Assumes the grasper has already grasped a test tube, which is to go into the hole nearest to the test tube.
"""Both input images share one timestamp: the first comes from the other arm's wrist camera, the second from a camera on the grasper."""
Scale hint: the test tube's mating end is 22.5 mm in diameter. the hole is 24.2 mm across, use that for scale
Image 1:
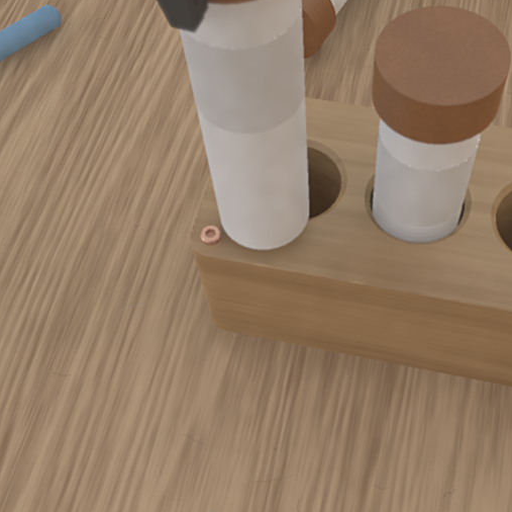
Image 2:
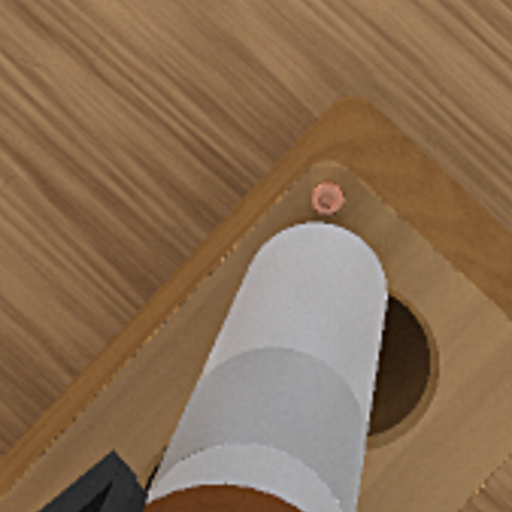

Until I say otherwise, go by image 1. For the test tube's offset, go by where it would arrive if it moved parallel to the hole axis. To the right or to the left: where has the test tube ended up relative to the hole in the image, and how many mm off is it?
To the left, 9 mm
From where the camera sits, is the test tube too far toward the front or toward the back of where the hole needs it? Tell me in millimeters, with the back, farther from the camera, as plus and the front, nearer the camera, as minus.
-11 mm
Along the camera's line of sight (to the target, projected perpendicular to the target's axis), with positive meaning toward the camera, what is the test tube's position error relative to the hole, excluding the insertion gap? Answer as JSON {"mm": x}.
{"mm": 11}
